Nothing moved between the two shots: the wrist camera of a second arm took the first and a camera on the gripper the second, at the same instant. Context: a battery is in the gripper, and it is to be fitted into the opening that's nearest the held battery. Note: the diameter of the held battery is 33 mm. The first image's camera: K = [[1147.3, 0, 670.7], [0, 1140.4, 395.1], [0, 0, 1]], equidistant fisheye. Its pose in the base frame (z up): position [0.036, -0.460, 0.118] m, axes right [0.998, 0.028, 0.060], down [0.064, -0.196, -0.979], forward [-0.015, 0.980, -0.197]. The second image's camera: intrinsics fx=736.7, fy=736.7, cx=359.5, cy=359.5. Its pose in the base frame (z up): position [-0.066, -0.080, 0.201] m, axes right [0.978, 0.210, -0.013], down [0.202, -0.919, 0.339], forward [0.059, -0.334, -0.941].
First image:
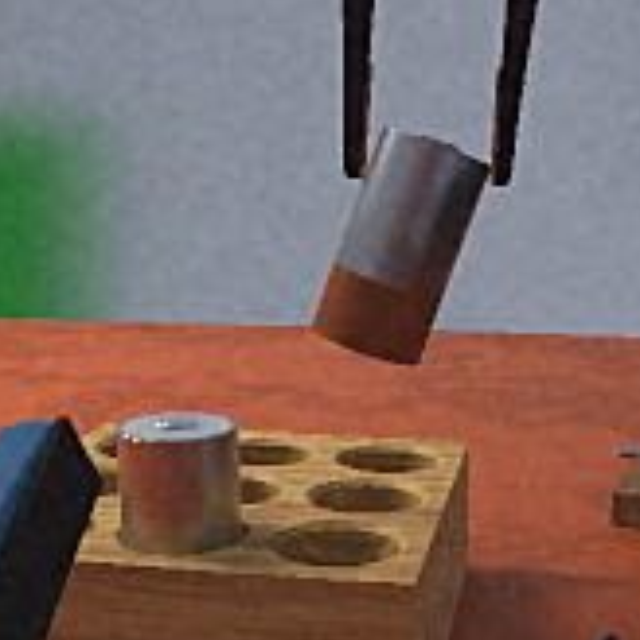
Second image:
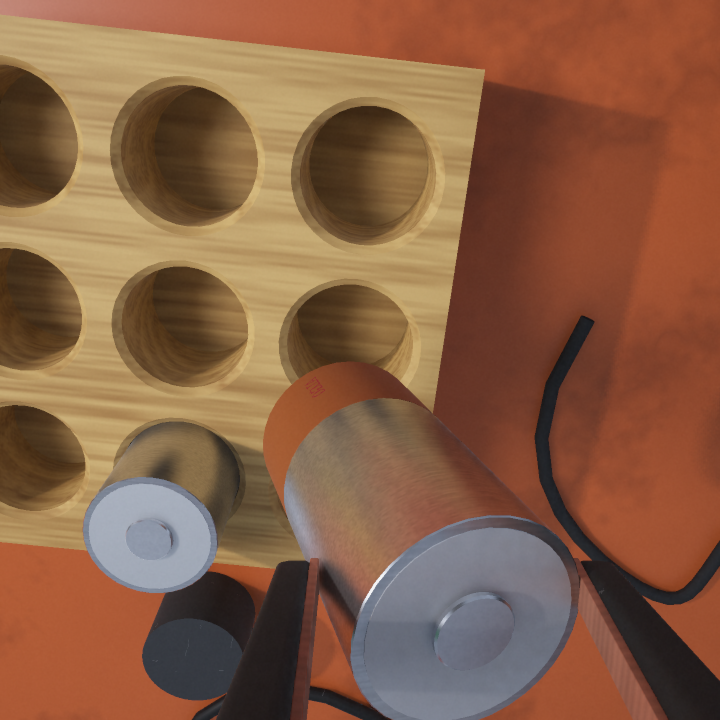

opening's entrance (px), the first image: [367, 495]
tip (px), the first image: [365, 345]
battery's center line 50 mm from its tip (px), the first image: [424, 181]
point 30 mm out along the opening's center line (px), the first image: [366, 397]
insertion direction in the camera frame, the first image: [-0.06, 0.98, 0.20]
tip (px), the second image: [342, 436]
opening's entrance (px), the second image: [349, 348]
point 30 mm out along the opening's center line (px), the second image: [346, 391]
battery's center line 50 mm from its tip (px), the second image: [438, 579]
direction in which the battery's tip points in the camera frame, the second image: [-0.30, -0.32, 0.90]
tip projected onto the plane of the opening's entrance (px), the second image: [348, 360]
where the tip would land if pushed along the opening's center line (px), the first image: [364, 498]
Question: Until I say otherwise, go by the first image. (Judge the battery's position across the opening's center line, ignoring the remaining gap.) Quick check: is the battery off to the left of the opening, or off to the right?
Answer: It's off to the left.
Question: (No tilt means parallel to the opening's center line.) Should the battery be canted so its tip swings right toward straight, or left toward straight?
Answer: Right
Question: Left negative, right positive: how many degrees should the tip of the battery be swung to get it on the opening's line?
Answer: 18°
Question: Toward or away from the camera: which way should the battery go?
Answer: Away from the camera
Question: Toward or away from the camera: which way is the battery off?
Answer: Toward the camera
